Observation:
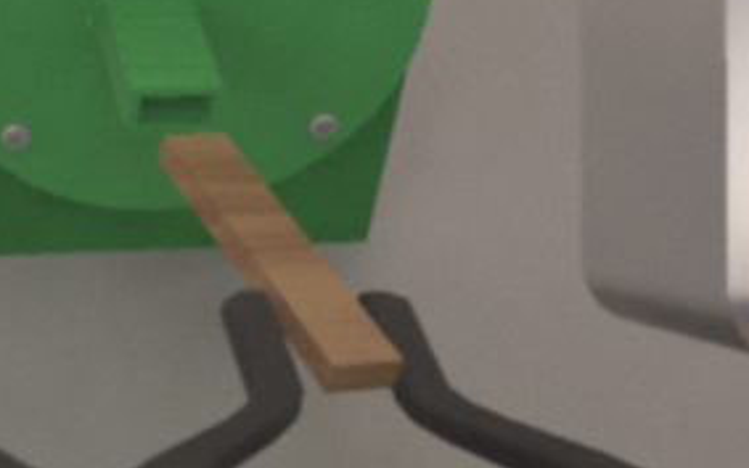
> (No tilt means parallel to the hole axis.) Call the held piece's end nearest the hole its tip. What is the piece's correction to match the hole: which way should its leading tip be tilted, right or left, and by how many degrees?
Right, 12.7 degrees
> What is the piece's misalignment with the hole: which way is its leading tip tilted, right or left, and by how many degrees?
Left, 12.7 degrees
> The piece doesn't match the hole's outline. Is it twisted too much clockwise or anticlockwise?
clockwise
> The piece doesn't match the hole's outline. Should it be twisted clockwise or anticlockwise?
anticlockwise
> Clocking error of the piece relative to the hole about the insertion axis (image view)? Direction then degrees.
CW 8.2 deg
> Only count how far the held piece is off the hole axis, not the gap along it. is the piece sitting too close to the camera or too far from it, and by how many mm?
too close to the camera, 3 mm
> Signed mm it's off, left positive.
-1 mm
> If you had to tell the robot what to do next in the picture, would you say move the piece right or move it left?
I'd say move it left.
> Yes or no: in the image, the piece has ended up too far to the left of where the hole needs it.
No
